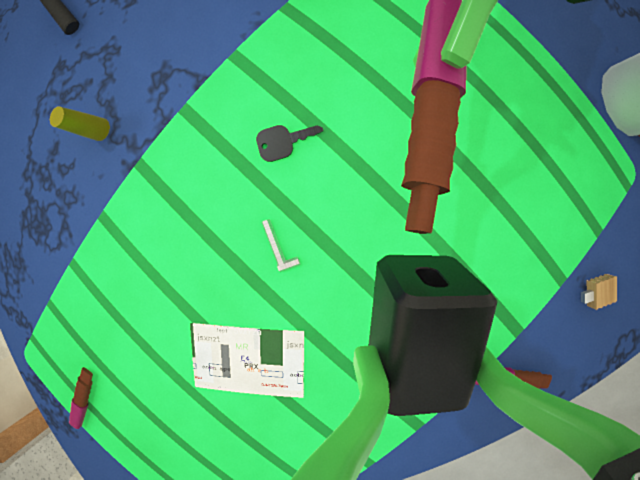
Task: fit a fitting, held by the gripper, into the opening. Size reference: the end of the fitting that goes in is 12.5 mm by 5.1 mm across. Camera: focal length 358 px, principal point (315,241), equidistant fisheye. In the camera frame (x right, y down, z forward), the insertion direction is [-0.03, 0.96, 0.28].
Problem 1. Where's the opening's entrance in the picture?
(431,276)
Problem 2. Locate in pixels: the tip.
(417,231)
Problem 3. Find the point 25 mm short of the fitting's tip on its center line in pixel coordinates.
(431,143)
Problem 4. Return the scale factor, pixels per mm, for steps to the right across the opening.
3.7
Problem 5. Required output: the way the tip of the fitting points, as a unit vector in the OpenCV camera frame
[-0.19, 0.98, 0.00]
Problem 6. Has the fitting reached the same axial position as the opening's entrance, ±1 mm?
no
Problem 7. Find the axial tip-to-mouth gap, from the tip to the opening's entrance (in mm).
11.0
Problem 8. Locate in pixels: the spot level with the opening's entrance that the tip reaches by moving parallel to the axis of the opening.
(413,270)
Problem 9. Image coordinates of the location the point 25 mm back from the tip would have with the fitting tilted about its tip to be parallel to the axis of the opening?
(425,137)
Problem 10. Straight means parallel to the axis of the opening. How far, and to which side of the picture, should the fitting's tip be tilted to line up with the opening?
3.9° to the right
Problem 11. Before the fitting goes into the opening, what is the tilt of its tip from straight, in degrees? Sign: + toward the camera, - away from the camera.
+18.5°
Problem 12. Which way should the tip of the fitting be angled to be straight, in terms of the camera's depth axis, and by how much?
Away from the camera, 18.5°
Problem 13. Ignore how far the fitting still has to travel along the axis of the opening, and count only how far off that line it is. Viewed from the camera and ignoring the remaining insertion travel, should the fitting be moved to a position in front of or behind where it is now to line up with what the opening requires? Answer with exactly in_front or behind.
in_front
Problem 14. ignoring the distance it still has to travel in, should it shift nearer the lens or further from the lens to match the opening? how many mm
nearer the lens, 2.8 mm
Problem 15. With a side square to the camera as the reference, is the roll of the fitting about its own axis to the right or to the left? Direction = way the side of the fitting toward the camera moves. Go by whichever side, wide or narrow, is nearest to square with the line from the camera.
right
